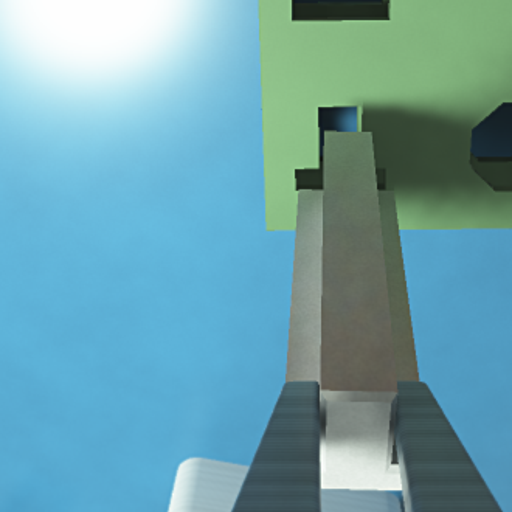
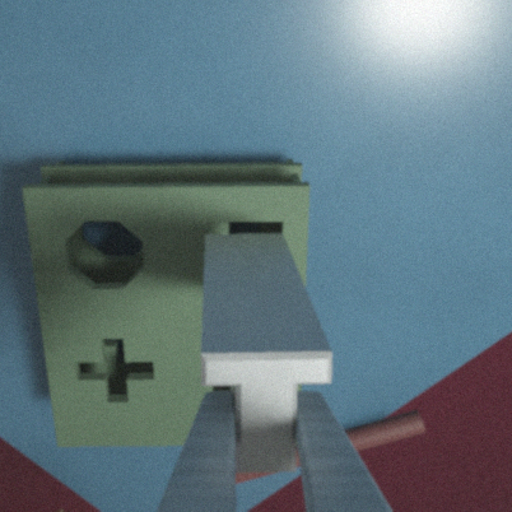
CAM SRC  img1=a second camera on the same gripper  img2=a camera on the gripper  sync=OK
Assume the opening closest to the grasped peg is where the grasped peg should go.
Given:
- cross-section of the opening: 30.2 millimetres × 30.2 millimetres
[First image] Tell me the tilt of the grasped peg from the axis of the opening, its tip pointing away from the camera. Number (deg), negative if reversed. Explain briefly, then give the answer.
Tip at (346, 169)
50 mm back along its center line: (351, 296)
If it were straight, that would be at (357, 266)
The difference has a component of 31.1 px farther from the camera
At about 3.57 px/mm, that's 31.1 / 3.57 = 8.7 mm
Its rear end leans asin(8.7 / 50) = 10° that way, so its tip points closer to the camera
=> -10
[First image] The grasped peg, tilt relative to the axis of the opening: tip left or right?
Right
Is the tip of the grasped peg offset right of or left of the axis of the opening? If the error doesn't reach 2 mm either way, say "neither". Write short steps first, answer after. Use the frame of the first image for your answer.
Tip at (346, 169), opening at (340, 149)
Gap along the axis ≈ 12.9 mm
Pushed straight in, it lands at (344, 151)
Its miss has a component of 3.7 px right
Scale that way ≈ 3.04 px/mm
Offset = 3.7 / 3.04 = 1.2 mm
=> neither
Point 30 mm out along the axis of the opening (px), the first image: (345, 194)
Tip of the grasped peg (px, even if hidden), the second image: (243, 269)
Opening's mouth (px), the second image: (246, 254)
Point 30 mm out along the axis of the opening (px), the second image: (249, 298)
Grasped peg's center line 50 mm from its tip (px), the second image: (254, 334)
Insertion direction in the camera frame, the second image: [0.00, -0.30, 0.95]
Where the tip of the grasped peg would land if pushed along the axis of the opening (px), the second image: (242, 252)
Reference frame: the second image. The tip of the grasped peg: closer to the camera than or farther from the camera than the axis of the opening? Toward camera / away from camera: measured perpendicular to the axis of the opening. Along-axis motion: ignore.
Closer
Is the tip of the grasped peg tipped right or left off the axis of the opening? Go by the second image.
Left
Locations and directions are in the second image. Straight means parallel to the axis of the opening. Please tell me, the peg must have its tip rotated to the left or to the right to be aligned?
To the right.
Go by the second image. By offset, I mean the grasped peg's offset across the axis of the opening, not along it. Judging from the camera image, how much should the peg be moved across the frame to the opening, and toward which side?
1.3 mm toward the right
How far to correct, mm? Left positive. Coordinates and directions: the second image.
-1.3 mm
